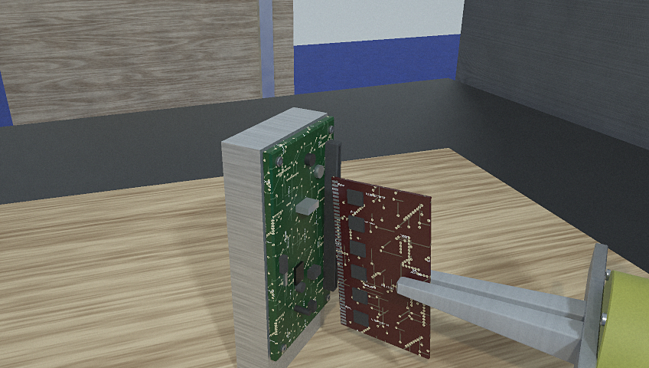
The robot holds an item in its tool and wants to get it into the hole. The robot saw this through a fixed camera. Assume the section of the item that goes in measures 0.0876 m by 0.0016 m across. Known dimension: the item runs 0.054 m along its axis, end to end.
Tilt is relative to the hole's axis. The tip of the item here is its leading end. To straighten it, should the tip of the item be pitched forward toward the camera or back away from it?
The tip should be pitched forward toward the camera.
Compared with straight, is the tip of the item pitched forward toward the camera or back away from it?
The tip is pitched back away from the camera.
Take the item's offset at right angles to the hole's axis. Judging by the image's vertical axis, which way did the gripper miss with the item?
Down
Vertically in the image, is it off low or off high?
Low
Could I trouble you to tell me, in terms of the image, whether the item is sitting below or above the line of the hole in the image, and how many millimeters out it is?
Below, 17.2 mm
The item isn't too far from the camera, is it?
No, it isn't.
